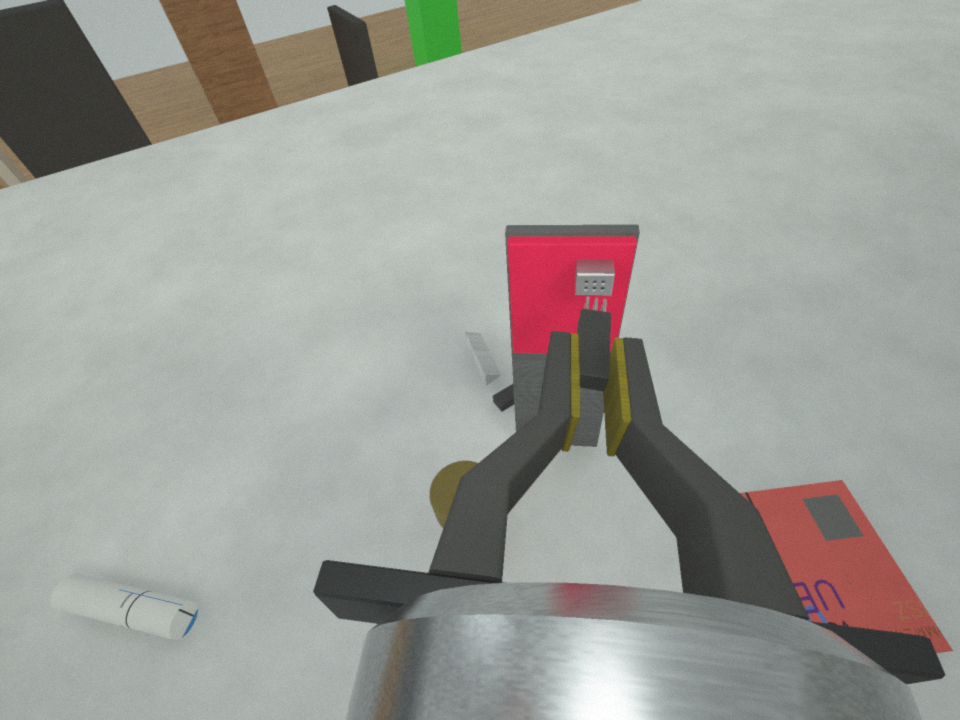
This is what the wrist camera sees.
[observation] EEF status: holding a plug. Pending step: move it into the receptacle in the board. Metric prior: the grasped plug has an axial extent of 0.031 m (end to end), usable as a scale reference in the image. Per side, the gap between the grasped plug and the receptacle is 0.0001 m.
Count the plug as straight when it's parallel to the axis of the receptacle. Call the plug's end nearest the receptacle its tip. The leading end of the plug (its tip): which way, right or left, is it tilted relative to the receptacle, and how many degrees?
Right, 4.8°
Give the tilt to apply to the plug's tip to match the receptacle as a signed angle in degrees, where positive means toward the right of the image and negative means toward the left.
-4.8°
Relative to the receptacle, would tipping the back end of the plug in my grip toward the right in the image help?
Yes
